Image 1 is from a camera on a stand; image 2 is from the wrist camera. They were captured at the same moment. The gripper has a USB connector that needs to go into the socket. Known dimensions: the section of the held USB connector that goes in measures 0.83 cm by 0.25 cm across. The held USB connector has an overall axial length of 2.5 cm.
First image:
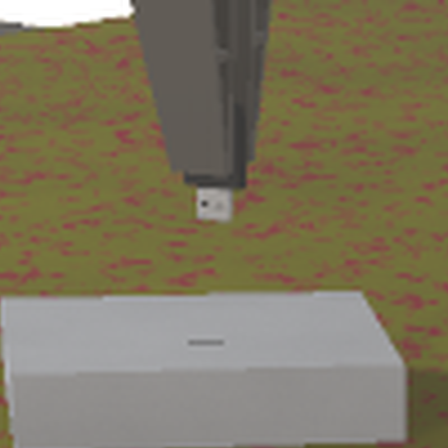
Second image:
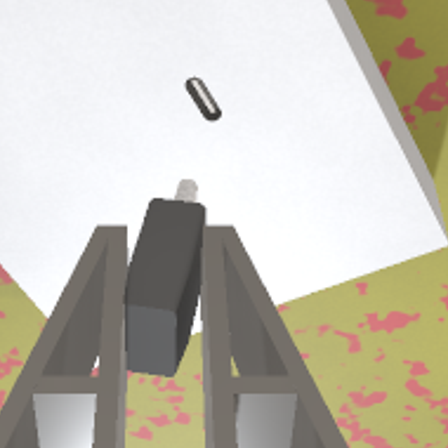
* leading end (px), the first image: (214, 219)
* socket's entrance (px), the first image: (206, 343)
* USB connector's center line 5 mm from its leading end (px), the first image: (214, 196)
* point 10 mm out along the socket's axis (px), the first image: (204, 299)
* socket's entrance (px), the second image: (203, 99)
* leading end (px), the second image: (187, 202)
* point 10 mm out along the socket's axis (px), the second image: (202, 138)
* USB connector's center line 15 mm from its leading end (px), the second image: (166, 280)
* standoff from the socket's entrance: 27.6 mm
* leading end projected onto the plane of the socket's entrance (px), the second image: (193, 87)
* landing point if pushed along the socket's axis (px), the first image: (218, 343)
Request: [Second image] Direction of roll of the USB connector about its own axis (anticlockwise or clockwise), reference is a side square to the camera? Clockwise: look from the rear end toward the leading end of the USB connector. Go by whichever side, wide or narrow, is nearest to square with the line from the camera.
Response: anticlockwise
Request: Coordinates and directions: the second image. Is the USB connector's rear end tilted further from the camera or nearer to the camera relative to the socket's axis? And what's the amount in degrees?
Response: 0°
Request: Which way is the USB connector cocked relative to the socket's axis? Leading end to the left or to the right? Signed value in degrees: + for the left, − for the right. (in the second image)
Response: -8
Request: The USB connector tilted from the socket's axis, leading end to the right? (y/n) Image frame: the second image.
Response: yes
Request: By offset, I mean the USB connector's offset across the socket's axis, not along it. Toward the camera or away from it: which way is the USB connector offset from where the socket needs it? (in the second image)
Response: Toward
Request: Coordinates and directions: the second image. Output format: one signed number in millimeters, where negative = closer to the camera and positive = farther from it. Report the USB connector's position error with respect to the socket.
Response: -2.2
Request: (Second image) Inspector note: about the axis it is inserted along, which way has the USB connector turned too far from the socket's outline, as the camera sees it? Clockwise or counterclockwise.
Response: clockwise
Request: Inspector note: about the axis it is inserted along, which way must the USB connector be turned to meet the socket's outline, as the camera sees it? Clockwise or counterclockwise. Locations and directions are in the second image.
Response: counterclockwise
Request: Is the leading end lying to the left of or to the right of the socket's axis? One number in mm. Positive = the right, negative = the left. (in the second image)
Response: -1.6
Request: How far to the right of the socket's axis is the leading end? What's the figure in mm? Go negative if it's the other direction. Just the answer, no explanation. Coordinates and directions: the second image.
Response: -1.6
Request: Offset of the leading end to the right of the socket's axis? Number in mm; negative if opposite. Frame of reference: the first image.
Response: +2.7
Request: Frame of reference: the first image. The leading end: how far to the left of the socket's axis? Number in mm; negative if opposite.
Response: -2.7
